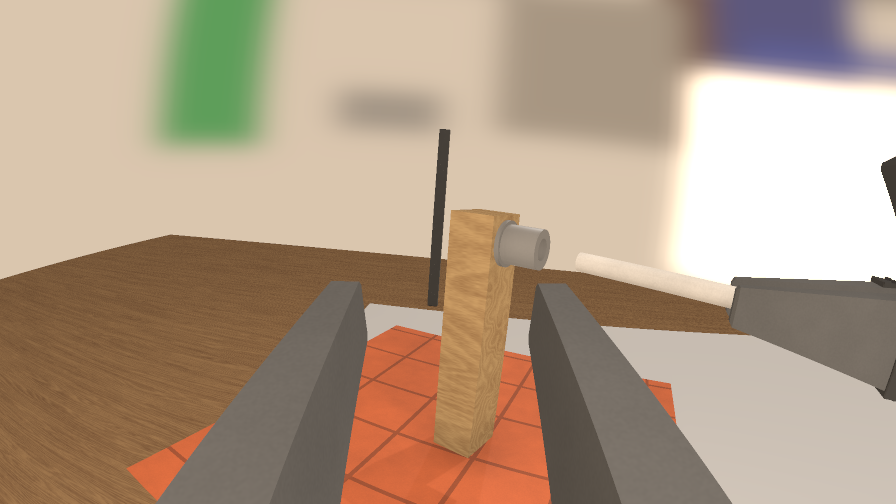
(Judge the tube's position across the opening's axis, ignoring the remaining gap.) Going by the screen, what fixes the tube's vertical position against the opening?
Bring it higher
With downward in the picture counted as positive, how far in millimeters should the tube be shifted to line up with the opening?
-2.5 mm
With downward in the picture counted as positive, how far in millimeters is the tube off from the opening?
+2.5 mm
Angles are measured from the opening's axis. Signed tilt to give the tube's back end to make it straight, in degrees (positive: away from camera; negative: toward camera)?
+10°
